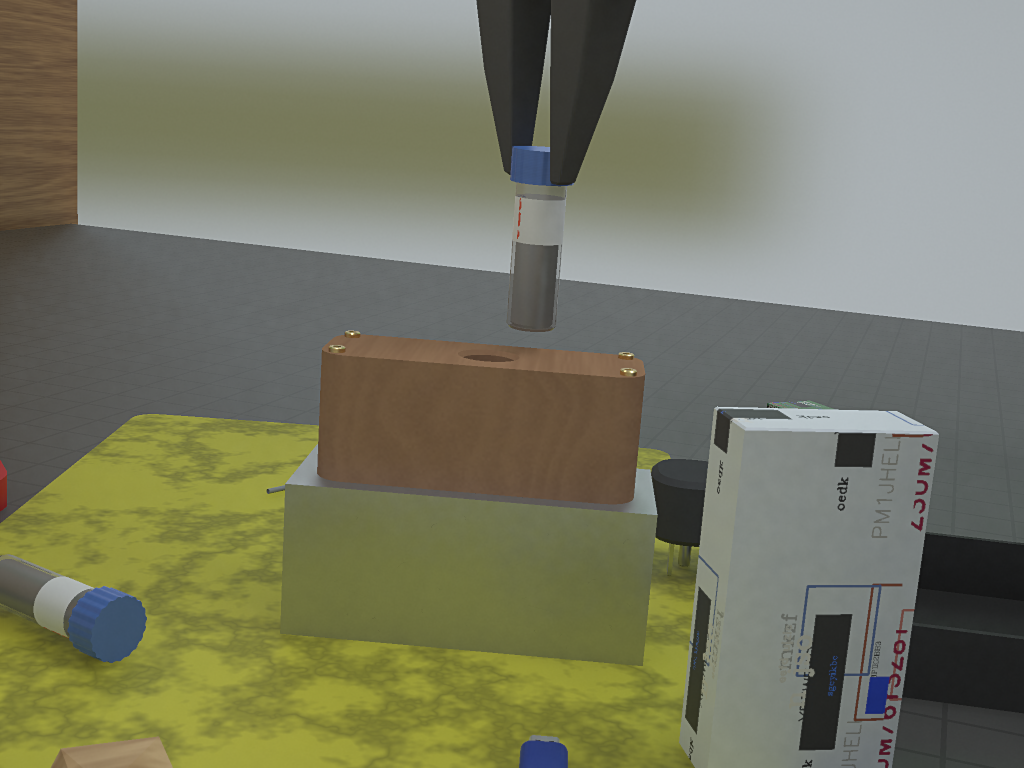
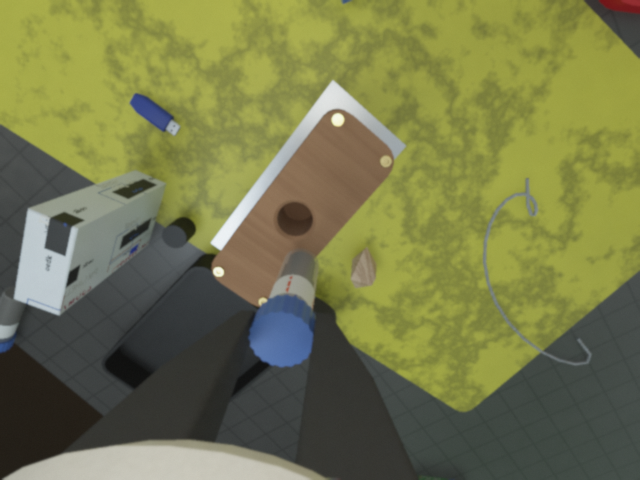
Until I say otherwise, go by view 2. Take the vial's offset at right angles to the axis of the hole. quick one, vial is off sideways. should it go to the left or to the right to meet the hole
to the left
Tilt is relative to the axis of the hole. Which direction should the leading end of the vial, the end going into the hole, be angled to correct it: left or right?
left
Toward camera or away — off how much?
17.6 mm away from the camera.
